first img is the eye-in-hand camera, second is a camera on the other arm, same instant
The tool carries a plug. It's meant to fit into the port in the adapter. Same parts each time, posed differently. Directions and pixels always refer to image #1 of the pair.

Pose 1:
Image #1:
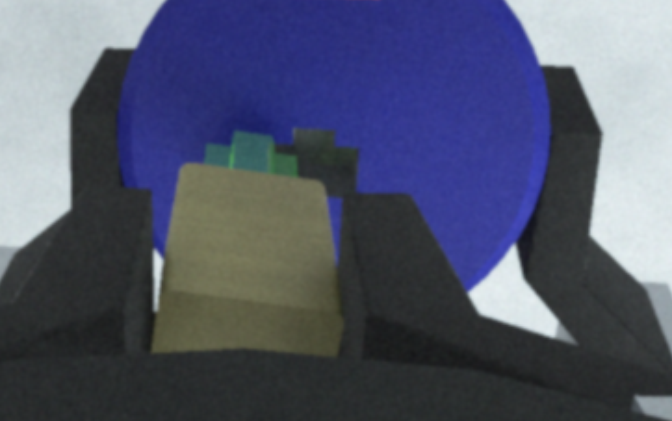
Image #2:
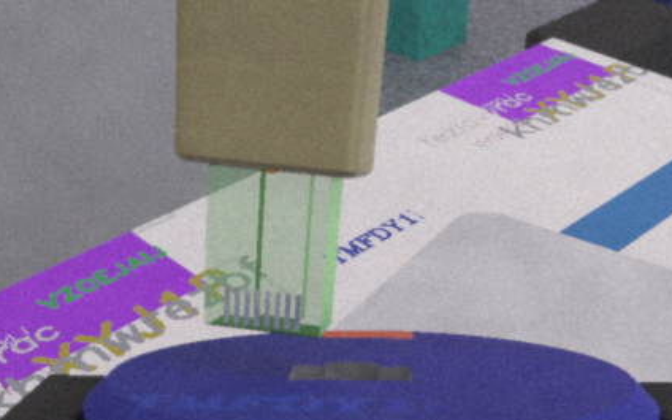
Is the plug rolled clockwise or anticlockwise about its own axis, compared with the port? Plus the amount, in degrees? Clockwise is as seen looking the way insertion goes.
Clockwise, 7.3 degrees

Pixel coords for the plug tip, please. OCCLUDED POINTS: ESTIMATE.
(247, 172)

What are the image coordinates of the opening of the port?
(312, 171)

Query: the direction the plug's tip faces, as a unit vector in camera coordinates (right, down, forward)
[0.01, -0.48, 0.88]

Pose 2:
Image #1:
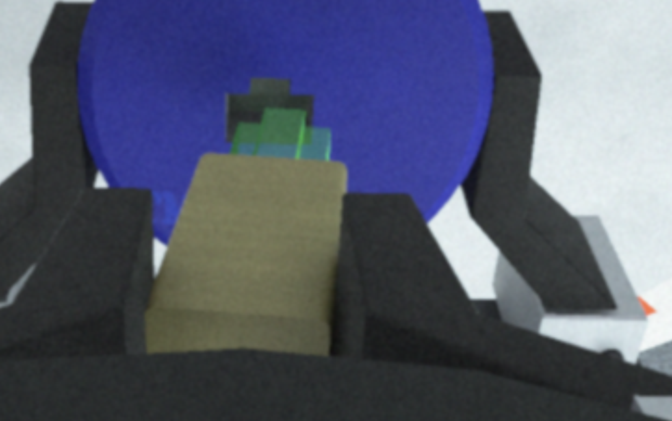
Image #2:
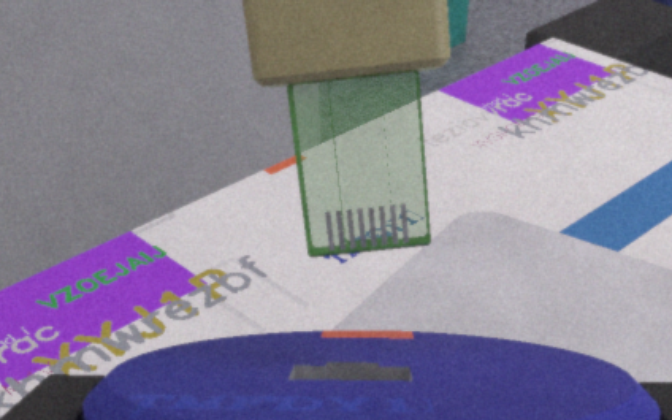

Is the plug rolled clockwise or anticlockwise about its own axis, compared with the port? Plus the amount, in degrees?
0.0 degrees

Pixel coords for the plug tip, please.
(283, 148)

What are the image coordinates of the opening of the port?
(269, 119)

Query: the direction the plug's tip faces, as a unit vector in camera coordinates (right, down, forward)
[0.13, -0.55, 0.82]

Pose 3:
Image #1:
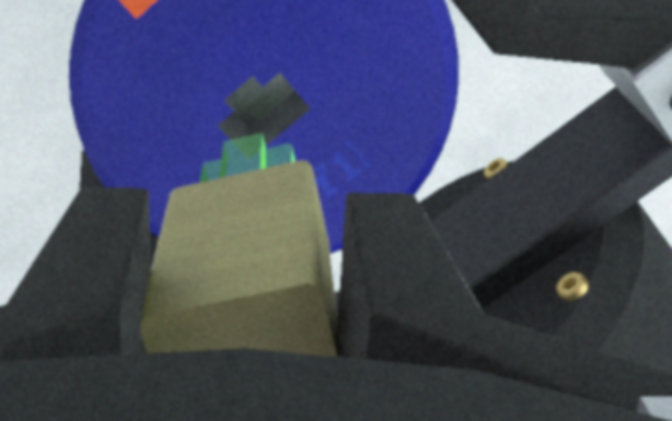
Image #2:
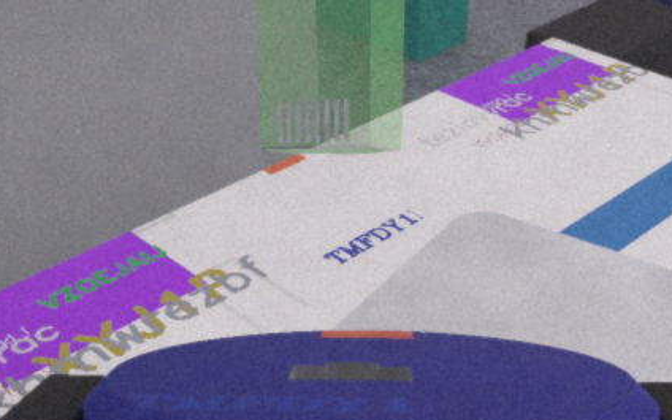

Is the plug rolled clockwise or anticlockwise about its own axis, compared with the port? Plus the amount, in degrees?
Clockwise, 27.1 degrees

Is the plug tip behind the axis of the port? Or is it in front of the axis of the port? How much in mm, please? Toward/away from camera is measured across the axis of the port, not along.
Behind, 1.2 mm

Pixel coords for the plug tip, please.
(252, 176)

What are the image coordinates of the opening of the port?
(264, 117)

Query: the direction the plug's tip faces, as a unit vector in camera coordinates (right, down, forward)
[0.03, -0.47, 0.88]

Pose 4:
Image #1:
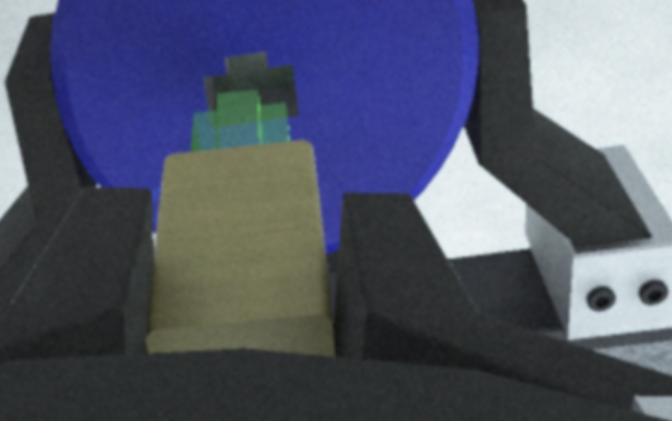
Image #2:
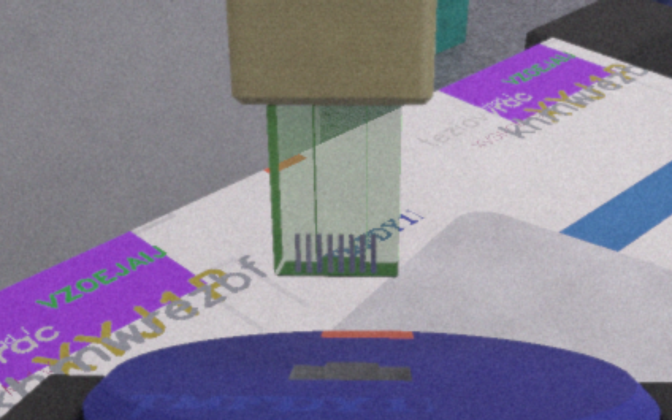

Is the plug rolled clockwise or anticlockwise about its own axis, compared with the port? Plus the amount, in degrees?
Clockwise, 1.9 degrees

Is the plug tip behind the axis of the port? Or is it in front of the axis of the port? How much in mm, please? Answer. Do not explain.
Behind, 1.4 mm

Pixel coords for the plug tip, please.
(242, 130)

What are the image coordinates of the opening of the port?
(251, 96)

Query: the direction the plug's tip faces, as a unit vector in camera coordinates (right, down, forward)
[0.00, -0.61, 0.79]
